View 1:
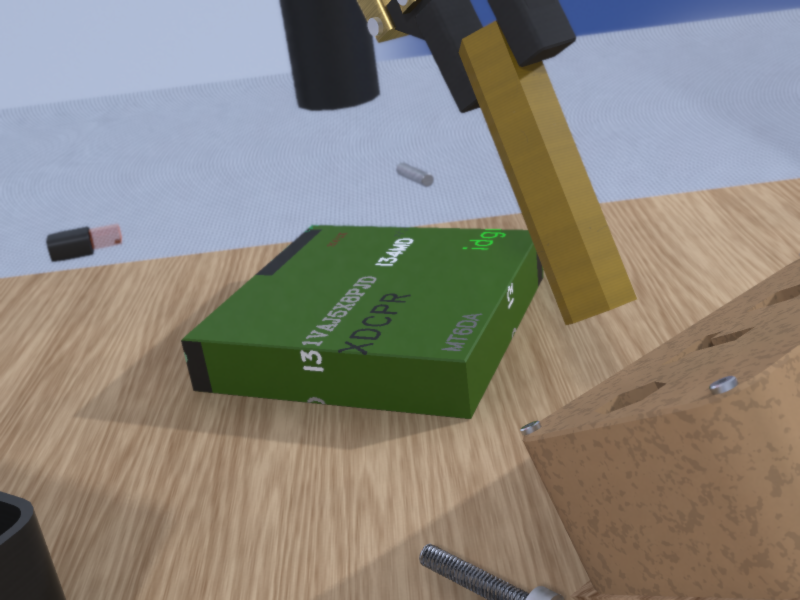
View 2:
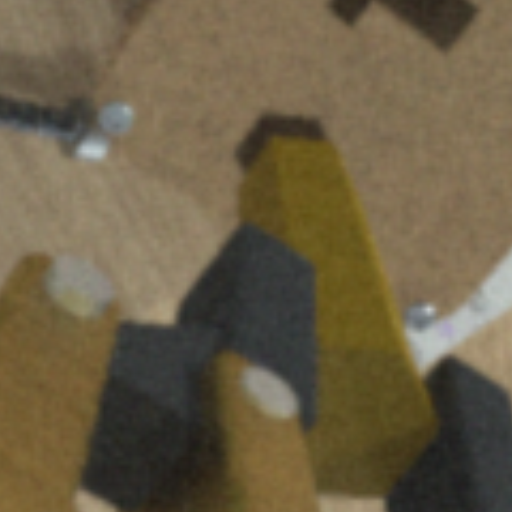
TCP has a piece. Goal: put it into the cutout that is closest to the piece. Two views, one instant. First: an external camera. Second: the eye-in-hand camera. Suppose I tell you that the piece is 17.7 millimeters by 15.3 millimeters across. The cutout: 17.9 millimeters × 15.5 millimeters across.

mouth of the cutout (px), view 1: [629, 397]
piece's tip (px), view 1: [600, 312]
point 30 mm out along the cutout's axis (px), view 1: [570, 276]
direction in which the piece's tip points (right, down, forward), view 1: [0.35, 0.93, -0.06]
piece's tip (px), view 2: [298, 191]
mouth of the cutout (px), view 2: [286, 161]
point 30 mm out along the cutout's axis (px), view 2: [283, 239]
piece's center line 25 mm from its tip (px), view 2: [310, 253]
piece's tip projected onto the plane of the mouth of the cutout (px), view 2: [298, 144]
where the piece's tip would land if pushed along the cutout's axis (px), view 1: [639, 391]
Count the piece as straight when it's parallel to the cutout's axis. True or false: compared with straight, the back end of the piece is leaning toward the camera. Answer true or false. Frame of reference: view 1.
false
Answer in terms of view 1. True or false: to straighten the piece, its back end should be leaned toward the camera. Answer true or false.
true
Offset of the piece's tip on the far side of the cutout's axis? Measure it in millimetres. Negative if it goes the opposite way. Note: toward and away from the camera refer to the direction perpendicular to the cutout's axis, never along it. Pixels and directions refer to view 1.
2.5
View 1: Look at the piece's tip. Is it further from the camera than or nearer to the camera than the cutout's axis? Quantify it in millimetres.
2.5 mm further
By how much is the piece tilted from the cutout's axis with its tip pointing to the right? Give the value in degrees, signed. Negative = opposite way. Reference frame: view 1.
-4
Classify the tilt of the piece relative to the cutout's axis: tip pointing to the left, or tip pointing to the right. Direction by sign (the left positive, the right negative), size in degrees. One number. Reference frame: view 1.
4
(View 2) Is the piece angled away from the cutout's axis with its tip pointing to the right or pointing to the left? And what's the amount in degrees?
4° left
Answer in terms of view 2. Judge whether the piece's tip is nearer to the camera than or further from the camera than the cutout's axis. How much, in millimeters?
3.0 mm nearer
